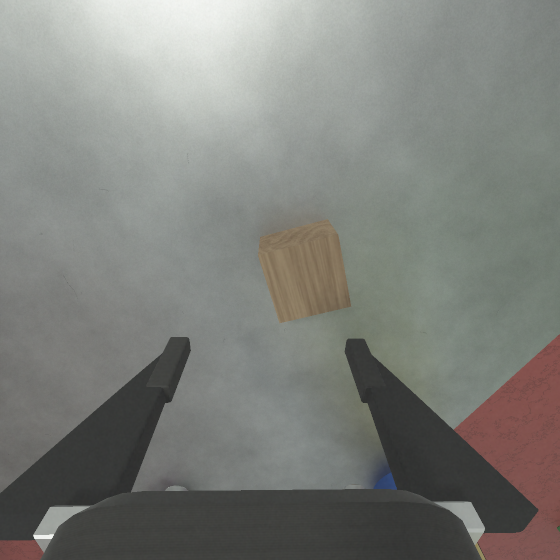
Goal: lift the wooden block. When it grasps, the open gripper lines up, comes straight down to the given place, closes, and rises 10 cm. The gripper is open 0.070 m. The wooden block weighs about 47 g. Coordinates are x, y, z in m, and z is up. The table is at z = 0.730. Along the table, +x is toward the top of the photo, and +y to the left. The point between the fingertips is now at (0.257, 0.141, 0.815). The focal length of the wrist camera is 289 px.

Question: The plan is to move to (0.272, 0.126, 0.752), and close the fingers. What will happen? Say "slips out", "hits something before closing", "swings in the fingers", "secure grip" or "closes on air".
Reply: secure grip

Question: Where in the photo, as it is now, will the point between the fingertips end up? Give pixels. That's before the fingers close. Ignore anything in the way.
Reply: (292, 261)
